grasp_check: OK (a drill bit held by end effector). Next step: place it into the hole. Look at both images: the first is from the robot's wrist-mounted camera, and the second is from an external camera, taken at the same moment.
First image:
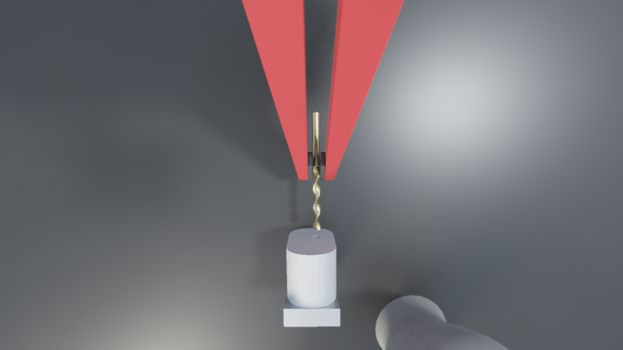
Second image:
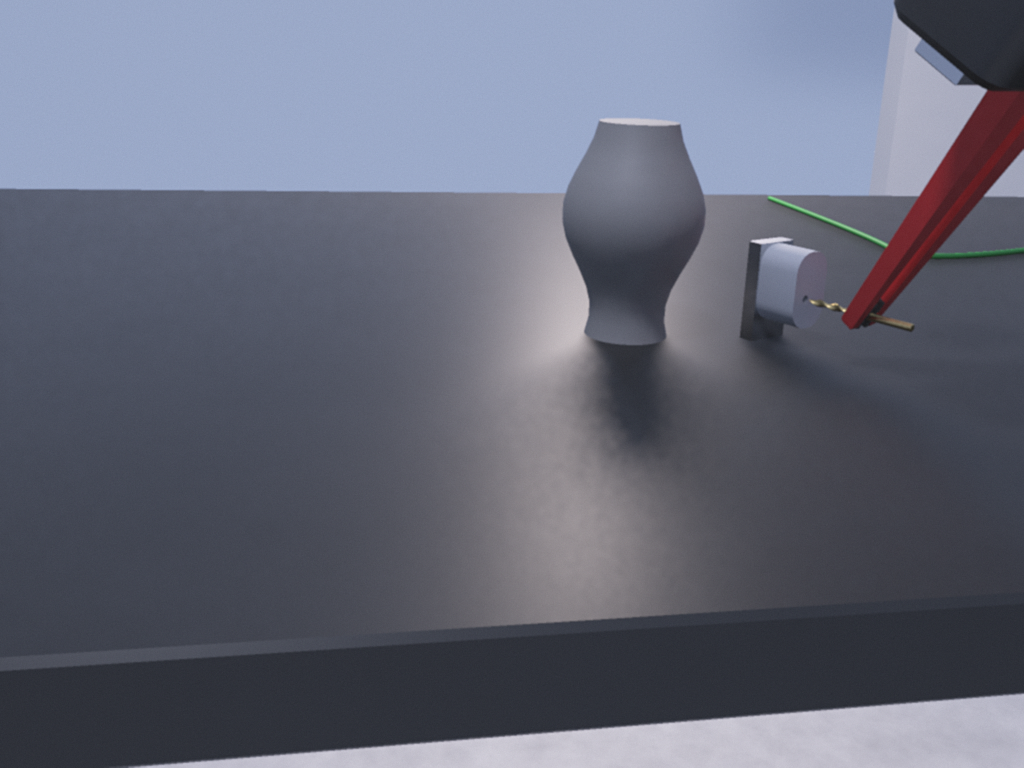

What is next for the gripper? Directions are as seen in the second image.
It's lined up and straight, so slide it straight in.
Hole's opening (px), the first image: [316, 236]
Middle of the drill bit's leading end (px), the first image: [316, 229]
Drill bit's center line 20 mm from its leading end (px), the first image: [316, 183]
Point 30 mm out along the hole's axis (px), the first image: [316, 168]
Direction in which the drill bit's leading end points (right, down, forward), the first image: [0.01, 0.99, 0.12]
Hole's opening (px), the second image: [805, 299]
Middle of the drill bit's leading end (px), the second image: [811, 301]
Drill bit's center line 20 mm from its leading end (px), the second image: [850, 311]
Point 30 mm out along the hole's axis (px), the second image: [863, 315]
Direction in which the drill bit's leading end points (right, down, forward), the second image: [-0.58, -0.27, 0.77]
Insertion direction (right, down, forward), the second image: [-0.58, -0.27, 0.77]
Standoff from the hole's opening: 3.4 mm
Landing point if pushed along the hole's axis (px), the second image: [805, 299]
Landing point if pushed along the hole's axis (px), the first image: [316, 236]
